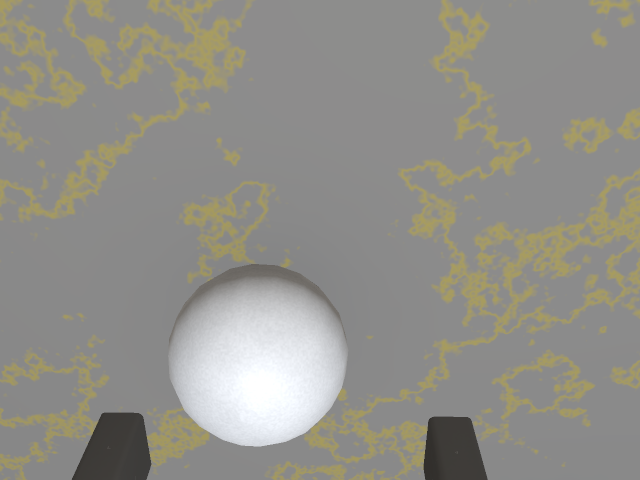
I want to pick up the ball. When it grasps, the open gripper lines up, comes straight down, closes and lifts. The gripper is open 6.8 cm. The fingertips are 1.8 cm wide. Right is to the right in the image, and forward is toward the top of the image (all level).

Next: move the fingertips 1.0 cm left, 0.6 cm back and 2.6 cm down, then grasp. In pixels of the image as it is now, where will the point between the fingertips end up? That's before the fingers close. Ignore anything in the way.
(256, 387)

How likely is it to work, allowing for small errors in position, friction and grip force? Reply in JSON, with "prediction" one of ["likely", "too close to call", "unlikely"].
{"prediction": "too close to call"}

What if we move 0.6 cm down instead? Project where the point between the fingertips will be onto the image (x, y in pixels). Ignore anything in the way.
(288, 421)

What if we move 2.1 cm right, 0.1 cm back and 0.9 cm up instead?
(375, 472)
